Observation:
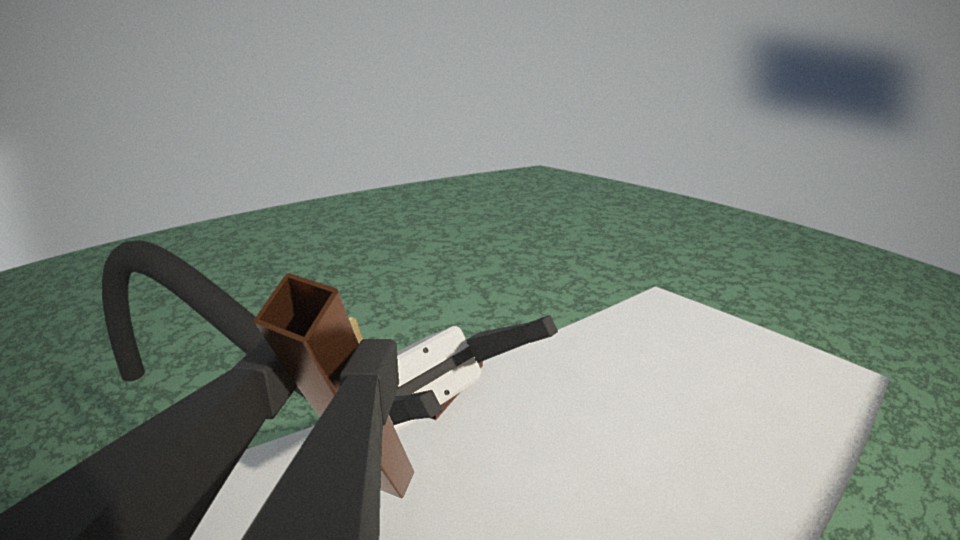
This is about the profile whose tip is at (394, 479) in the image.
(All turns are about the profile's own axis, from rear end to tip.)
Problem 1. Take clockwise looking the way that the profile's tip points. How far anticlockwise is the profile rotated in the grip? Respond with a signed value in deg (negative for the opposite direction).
-20
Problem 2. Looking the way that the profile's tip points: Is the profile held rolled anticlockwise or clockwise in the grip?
clockwise
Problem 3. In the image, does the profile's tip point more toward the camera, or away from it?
away
